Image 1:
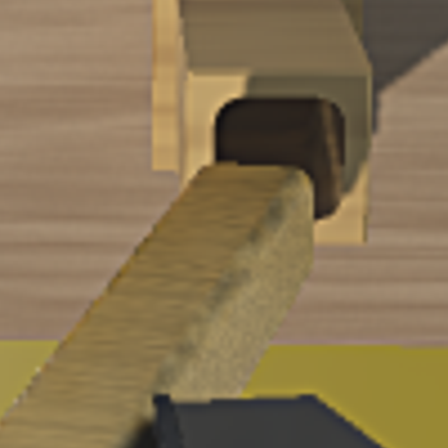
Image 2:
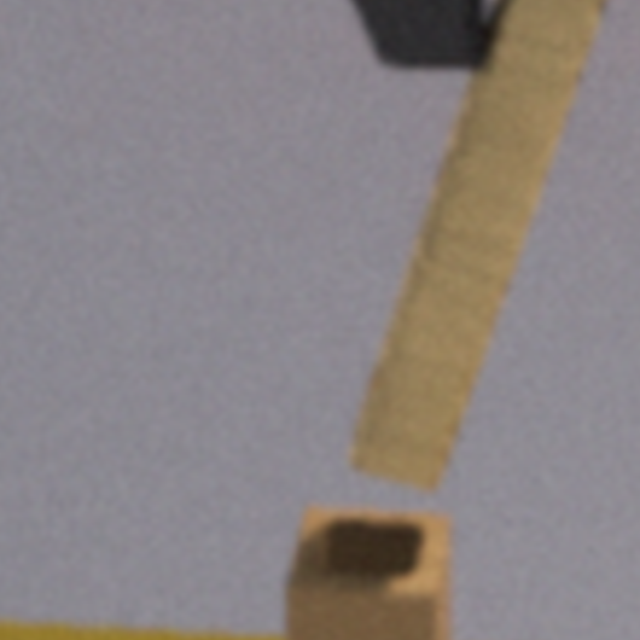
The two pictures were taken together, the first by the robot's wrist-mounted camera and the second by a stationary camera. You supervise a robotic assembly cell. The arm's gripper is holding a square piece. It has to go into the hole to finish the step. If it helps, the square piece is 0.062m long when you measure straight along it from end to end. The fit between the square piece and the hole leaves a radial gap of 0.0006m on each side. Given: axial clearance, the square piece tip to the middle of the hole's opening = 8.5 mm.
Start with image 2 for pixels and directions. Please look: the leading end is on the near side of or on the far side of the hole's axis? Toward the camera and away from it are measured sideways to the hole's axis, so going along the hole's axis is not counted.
Far side
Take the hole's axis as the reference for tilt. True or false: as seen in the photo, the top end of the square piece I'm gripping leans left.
False
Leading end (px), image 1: (253, 222)
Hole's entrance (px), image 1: (278, 159)
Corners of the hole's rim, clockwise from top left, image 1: (213, 96), (345, 97), (342, 221), (212, 220)
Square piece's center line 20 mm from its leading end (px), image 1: (182, 327)
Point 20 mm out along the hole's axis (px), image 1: (301, 248)
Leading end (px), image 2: (396, 457)
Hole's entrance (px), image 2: (369, 548)
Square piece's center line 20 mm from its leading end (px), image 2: (459, 269)
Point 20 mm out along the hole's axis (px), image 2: (366, 357)
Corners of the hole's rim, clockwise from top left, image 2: (323, 517), (427, 522), (416, 580), (309, 574)
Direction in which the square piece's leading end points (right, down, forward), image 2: [-0.27, 0.79, 0.54]
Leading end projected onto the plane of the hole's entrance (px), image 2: (397, 537)
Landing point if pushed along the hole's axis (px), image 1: (246, 185)
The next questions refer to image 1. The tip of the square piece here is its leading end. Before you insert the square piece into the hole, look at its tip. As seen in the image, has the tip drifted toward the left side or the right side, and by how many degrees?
The right side, 16.4 degrees
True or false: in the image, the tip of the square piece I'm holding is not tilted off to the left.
True
